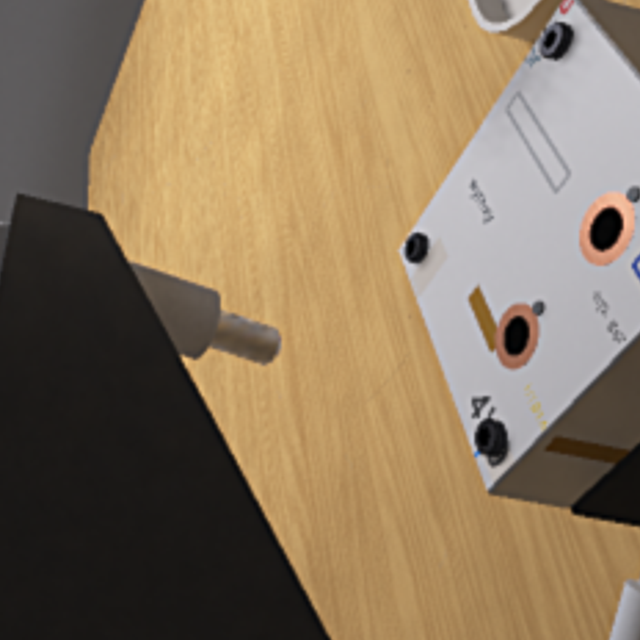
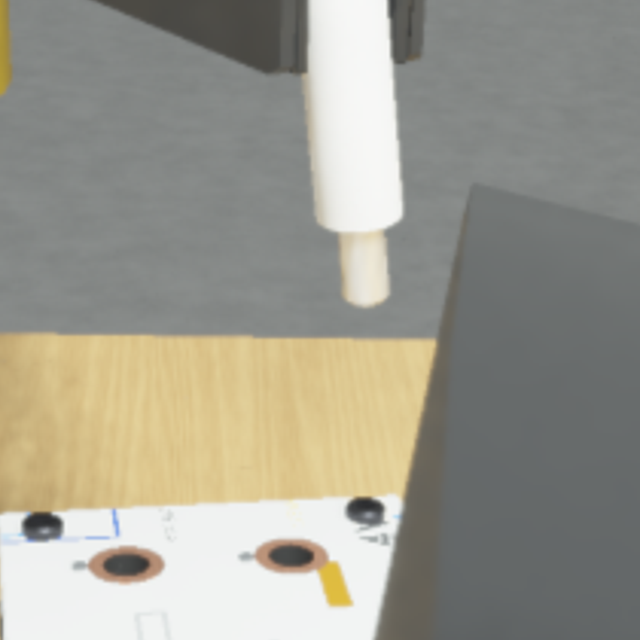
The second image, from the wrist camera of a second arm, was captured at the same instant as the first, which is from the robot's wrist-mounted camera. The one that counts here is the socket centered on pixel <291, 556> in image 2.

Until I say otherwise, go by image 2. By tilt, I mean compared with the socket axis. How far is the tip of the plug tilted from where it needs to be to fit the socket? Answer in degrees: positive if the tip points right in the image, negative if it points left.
+7°
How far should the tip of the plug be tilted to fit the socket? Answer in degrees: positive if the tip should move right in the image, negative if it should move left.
-7°
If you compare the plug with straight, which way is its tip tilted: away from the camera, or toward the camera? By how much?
Away from the camera, 3 degrees
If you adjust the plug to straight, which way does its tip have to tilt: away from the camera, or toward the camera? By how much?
Toward the camera, 3 degrees
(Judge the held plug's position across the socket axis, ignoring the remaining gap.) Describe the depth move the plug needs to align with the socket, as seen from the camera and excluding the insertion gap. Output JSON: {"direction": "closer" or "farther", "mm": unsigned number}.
{"direction": "closer", "mm": 4.5}
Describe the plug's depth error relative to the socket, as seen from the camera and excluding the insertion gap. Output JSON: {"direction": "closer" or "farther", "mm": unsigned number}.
{"direction": "farther", "mm": 4.5}
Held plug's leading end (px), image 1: [274, 348]
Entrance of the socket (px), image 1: [516, 336]
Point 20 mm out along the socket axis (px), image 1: [384, 308]
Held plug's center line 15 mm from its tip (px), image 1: [177, 315]
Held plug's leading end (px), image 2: [366, 300]
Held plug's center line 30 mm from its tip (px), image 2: [345, 56]
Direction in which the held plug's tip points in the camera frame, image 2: [0.05, 0.85, 0.53]
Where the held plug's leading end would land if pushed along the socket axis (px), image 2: [354, 541]
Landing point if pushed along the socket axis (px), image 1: [490, 390]
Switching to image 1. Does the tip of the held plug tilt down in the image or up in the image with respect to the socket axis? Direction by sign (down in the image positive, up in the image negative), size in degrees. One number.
7
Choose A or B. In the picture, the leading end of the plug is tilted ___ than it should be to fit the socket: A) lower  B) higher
A
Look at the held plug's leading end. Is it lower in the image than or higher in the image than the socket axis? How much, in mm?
Lower, 8.4 mm
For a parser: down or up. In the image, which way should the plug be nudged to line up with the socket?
up
